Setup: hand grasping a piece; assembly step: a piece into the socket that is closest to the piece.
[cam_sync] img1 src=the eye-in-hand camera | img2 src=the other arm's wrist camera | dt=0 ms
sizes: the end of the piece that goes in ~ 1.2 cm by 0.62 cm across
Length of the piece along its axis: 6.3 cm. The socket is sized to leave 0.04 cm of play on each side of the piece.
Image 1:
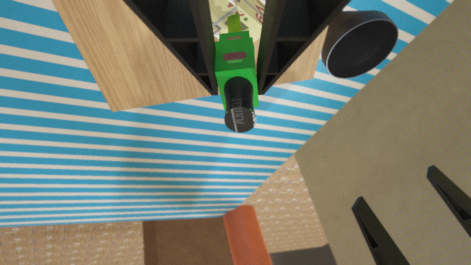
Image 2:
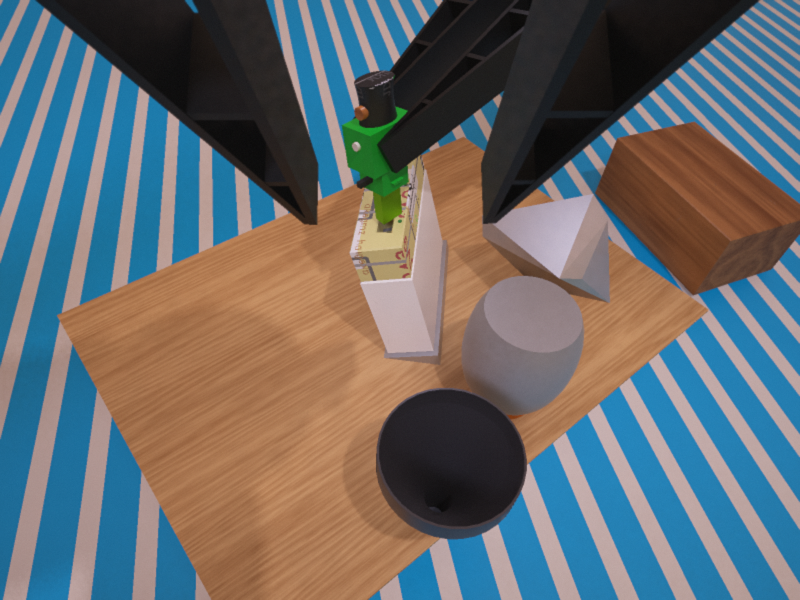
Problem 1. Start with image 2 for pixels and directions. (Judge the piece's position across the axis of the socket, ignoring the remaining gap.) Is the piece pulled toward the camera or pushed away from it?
pushed
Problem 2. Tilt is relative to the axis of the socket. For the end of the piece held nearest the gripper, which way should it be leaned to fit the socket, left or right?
left
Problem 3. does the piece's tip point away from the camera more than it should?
no
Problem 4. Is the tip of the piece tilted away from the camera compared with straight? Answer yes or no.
no
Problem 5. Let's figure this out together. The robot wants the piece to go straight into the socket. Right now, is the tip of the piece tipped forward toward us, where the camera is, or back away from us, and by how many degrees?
Forward toward us, 4 degrees.
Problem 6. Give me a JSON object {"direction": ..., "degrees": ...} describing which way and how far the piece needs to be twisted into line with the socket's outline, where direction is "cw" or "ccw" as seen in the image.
{"direction": "ccw", "degrees": 37}
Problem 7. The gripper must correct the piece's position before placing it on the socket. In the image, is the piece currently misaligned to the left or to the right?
To the right
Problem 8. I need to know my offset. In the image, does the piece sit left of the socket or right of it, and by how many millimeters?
Right of it, 2.2 mm
